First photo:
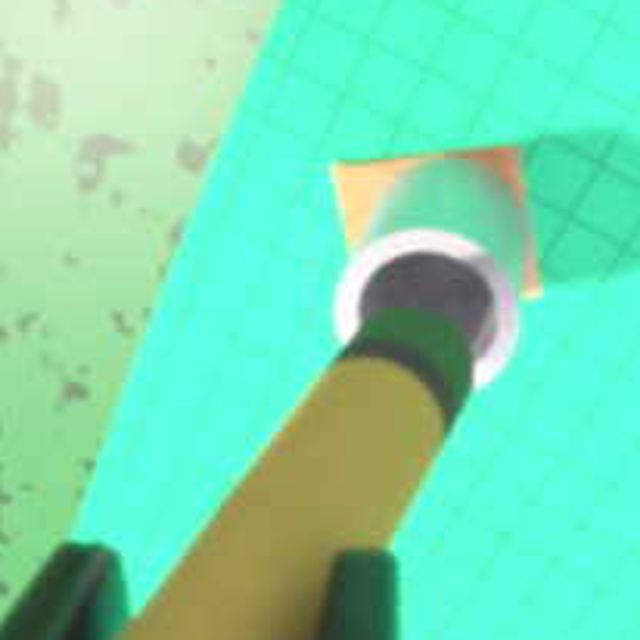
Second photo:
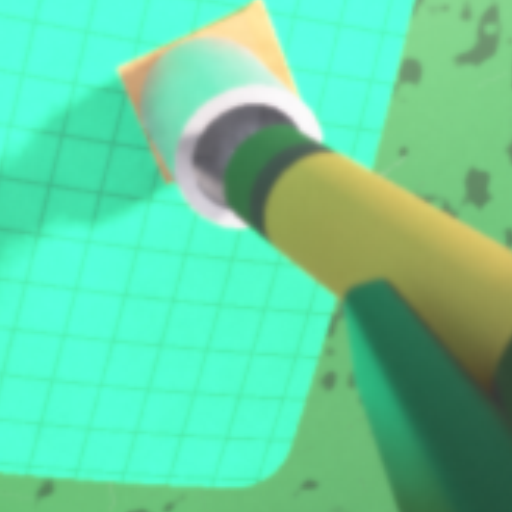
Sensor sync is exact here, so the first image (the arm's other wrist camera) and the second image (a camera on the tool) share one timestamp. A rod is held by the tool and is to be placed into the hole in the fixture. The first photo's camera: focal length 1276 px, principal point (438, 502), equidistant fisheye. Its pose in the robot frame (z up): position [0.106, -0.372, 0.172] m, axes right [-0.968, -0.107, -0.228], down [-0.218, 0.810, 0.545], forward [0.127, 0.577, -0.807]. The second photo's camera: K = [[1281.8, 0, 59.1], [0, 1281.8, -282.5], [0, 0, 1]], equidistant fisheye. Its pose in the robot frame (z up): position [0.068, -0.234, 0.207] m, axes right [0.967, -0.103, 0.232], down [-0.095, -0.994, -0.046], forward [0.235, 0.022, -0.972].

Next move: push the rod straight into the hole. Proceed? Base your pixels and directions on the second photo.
No. Tilt the rod's tail end 9 degrees to the left, pivoting on its tip. Move the rod 1.2 mm toward the bottom of the picture. Then push it straight in.
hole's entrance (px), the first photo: (426, 316)
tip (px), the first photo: (410, 367)
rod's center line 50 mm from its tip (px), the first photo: (246, 620)
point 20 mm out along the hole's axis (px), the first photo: (407, 390)
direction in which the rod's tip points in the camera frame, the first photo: [0.26, -0.52, 0.81]
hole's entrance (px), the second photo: (249, 158)
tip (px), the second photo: (273, 177)
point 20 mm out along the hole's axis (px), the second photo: (286, 205)
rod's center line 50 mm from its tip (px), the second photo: (464, 306)
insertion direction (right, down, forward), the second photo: [-0.11, 0.00, 0.99]
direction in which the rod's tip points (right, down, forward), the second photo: [-0.27, 0.03, 0.96]
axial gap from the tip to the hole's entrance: 12.0 mm
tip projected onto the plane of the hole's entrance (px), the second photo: (252, 150)
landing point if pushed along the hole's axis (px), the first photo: (422, 324)
